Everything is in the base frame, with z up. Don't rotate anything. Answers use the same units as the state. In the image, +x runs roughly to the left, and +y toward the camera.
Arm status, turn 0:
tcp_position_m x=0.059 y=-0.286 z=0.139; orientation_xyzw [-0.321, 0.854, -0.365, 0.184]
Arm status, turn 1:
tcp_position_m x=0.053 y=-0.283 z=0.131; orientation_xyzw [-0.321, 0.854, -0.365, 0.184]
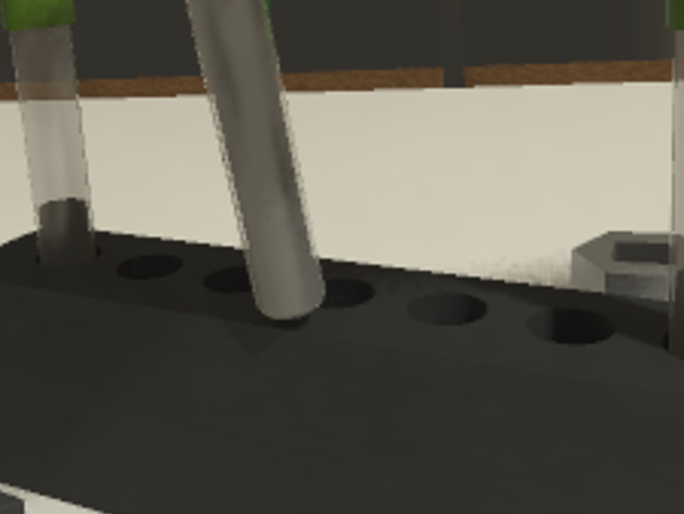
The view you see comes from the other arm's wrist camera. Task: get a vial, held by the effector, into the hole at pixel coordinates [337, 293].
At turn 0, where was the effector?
x=0.059 y=-0.286 z=0.139
